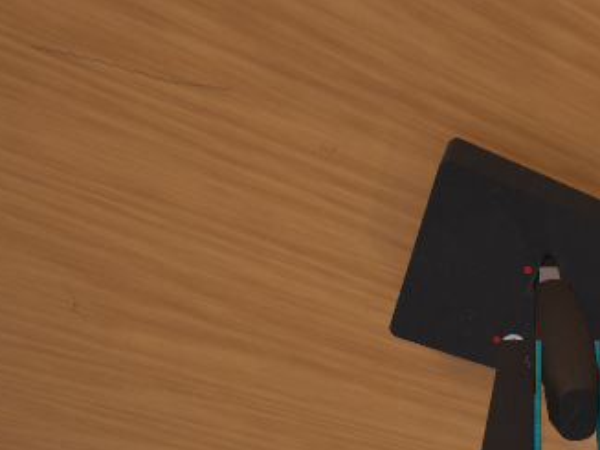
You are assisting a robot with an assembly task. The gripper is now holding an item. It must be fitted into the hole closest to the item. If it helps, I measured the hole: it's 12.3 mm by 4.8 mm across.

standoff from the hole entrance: 8.6 mm

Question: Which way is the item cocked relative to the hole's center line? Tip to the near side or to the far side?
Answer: far side
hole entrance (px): (545, 276)
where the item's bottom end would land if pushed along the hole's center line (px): (546, 273)

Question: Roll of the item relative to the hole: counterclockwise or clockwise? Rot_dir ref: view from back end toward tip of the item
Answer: counterclockwise

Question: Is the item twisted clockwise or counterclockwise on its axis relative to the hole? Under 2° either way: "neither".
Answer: counterclockwise
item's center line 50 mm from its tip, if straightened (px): (562, 416)
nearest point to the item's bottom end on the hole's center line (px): (547, 291)

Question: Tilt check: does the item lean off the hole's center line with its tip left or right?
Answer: left
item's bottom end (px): (548, 288)

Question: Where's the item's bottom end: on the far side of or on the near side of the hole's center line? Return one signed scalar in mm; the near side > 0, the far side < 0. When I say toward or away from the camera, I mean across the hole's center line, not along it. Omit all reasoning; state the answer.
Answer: 0.7
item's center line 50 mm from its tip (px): (575, 403)
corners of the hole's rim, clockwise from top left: (546, 253), (563, 259), (544, 298), (528, 292)
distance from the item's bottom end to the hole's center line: 0.8 mm
